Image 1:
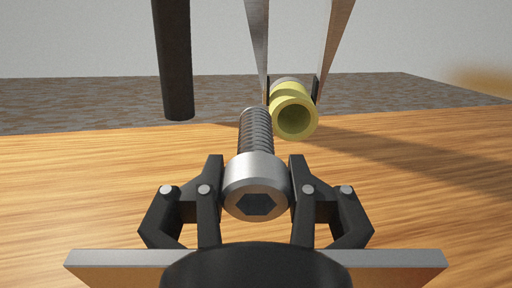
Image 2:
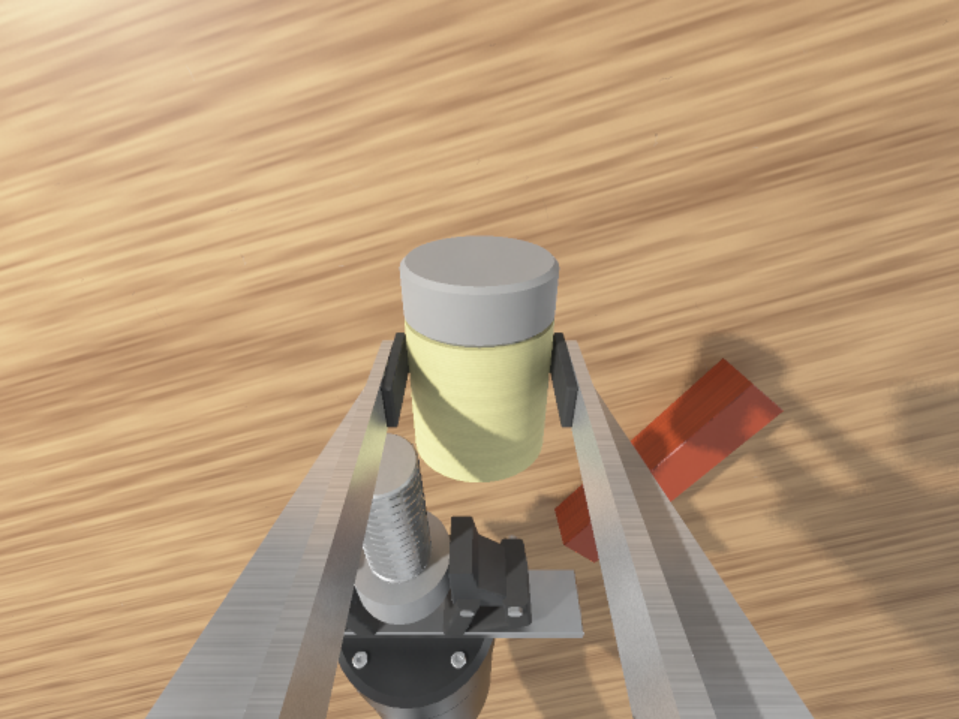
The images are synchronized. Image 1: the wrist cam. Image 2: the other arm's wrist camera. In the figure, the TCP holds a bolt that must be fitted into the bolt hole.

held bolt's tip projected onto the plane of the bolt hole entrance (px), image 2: [375, 445]
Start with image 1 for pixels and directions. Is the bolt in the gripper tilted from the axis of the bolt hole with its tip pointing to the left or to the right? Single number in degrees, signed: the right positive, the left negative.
1
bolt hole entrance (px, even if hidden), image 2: [479, 435]
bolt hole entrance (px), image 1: [294, 120]
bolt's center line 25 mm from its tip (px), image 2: [391, 516]
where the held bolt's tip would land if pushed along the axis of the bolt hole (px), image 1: [255, 115]
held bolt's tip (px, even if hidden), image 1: [255, 119]
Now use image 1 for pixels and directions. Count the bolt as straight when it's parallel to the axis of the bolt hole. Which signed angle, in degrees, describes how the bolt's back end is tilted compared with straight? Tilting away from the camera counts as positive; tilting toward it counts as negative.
+10°
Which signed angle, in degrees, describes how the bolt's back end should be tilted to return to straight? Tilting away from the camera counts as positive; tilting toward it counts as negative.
-10°
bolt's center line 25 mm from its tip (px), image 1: [255, 146]
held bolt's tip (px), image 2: [378, 462]
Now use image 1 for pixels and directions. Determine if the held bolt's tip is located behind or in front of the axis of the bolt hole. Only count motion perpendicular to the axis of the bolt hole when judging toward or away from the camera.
in front
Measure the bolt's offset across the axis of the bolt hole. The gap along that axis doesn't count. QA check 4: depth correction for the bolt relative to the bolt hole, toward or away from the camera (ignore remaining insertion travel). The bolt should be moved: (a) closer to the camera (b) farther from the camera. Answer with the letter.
b
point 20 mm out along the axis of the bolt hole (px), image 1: [298, 136]
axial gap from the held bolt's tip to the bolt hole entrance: 5.4 mm
